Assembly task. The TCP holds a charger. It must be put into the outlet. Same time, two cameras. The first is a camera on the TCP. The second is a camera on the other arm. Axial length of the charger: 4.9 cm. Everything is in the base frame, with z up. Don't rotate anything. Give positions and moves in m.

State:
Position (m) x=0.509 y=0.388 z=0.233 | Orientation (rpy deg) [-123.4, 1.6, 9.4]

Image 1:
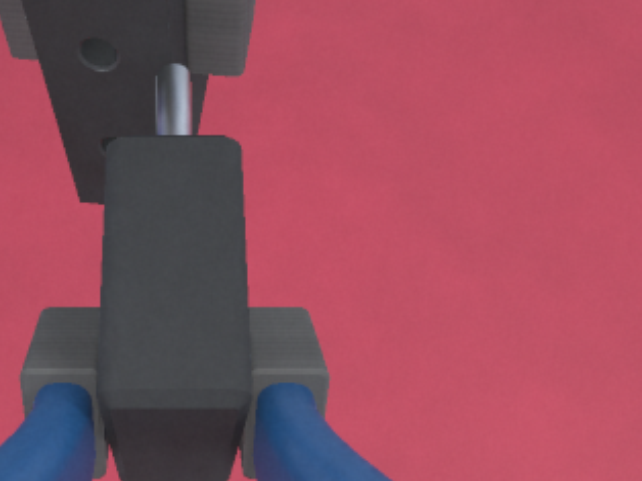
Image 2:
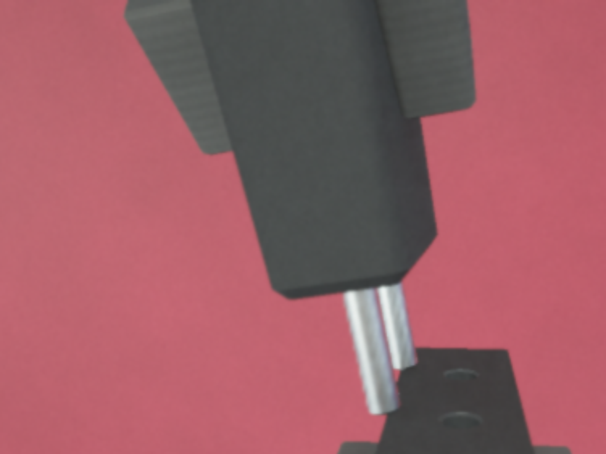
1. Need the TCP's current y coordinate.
0.388
